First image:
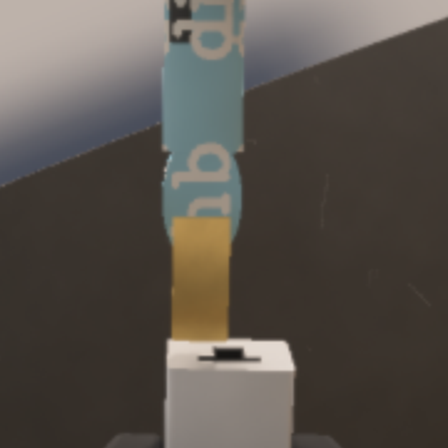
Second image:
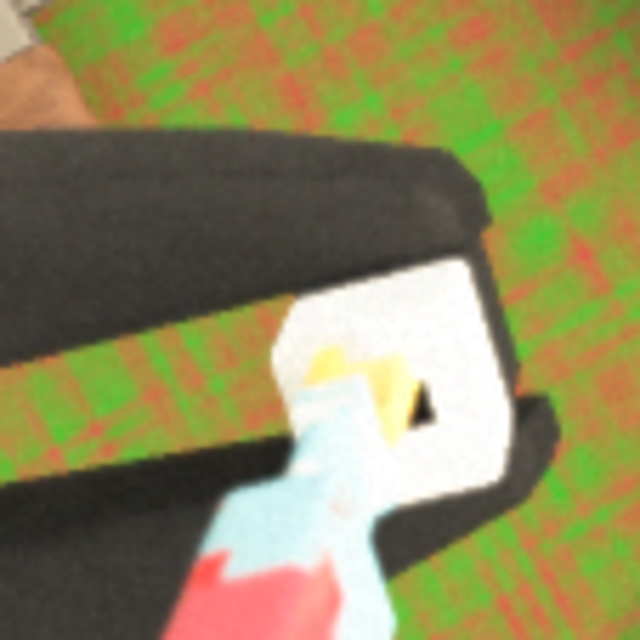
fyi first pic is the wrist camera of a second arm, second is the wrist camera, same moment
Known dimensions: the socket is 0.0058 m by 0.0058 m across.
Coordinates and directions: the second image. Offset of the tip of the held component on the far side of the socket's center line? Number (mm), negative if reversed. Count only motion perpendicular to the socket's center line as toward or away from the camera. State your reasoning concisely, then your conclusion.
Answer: The second image: tip at (370, 377), socket at (386, 412)
The first image: tip at (198, 335), socket at (229, 354)
Let g be the gap along the axis, d the offset away from the second image's camera, and s the offset to the right in the second image
s ≈ -1.7 mm
In the second image it looks -1.9 mm out along the axis: 0.33 g + 0.95 d + 0.01 s = -1.9
In the first image it looks 1.8 mm out along the axis: 0.97 g - 0.13 d + 0.21 s = 1.8
Solving: g = 1.9 mm, d = -2.6 mm
So: -2.6
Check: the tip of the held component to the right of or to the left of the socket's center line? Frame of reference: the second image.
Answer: Left
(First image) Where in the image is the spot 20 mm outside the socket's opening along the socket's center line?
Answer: (234, 158)
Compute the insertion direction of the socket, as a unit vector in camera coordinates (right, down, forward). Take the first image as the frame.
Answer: [-0.01, 0.96, 0.29]
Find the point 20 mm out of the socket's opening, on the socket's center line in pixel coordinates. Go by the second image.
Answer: (354, 517)
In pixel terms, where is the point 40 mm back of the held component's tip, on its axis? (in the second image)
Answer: (294, 606)
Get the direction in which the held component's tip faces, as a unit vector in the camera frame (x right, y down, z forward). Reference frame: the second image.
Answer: [0.20, -0.38, 0.90]
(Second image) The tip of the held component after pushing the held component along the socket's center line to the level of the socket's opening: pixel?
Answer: (373, 368)
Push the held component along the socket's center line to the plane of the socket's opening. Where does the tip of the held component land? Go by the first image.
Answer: (198, 353)
